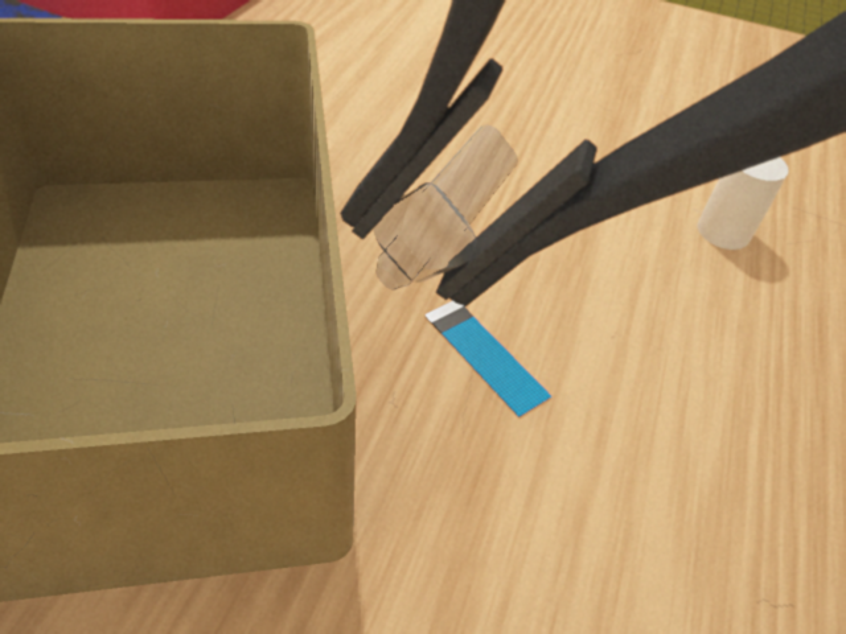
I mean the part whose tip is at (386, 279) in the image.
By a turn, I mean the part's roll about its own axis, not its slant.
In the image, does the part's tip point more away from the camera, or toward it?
toward

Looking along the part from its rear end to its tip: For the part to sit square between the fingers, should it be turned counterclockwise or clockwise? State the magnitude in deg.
9° clockwise

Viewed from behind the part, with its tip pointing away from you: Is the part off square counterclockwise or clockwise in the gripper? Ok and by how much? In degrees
9° counterclockwise

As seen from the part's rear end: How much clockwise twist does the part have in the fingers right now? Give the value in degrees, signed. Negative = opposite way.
-9
